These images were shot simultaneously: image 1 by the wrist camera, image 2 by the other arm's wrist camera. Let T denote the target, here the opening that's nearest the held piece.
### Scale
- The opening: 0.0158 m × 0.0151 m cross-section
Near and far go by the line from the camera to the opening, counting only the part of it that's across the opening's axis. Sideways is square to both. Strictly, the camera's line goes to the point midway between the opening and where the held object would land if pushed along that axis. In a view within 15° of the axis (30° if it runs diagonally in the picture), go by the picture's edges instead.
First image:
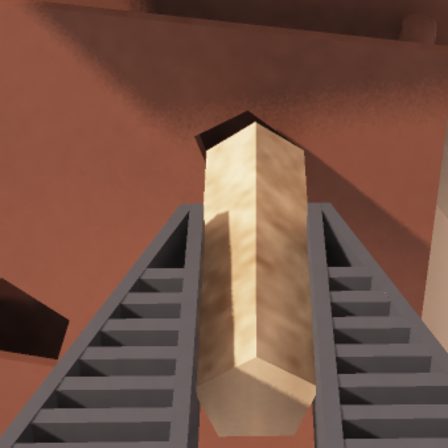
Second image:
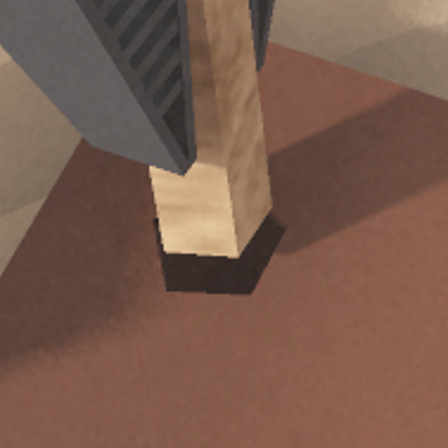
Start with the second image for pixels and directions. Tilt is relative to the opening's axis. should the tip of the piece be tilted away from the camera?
yes

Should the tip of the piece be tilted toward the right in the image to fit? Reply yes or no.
yes

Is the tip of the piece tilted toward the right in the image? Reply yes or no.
no

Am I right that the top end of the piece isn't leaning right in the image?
No

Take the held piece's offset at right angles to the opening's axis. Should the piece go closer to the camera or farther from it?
Closer
